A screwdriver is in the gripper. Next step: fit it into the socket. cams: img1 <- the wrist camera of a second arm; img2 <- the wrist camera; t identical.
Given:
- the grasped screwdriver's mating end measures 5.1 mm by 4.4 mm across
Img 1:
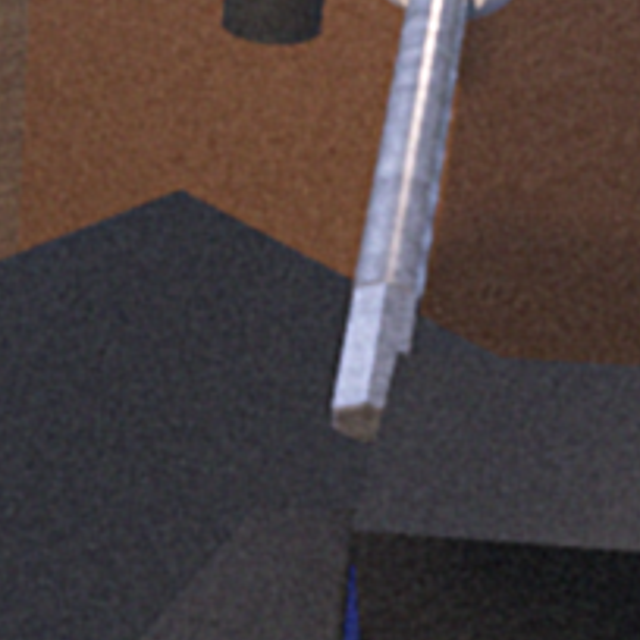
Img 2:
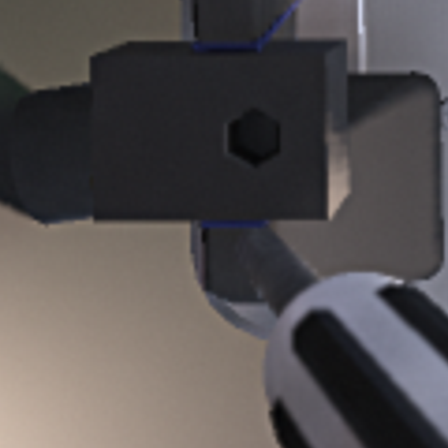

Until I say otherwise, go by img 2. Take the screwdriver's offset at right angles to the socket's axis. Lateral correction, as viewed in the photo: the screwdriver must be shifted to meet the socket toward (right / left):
Left

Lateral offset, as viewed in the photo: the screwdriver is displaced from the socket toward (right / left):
Right

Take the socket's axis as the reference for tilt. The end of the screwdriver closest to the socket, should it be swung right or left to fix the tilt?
It should be swung right.

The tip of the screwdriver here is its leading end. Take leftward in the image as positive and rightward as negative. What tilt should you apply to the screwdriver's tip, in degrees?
-19°

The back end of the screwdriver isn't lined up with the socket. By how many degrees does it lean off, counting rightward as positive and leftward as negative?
+19°

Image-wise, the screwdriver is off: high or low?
Low

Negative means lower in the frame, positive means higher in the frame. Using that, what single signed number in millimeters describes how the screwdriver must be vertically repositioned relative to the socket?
+11 mm

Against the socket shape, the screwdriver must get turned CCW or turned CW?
CCW

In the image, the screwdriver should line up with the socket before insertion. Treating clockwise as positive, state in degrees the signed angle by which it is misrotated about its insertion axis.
+23°

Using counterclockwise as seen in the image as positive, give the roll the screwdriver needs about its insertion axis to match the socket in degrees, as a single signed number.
23
